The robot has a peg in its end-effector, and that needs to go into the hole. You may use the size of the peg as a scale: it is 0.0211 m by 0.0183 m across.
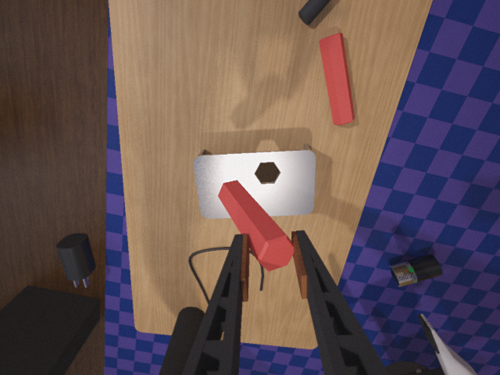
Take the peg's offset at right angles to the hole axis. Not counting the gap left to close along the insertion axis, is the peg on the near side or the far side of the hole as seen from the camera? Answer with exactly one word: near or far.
near
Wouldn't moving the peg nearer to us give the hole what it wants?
No
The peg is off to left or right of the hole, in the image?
Left
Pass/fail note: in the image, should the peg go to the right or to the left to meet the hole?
To the right
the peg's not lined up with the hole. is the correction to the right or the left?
to the right
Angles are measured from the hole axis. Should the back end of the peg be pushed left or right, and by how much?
Left, 22°
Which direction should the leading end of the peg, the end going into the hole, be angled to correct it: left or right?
right
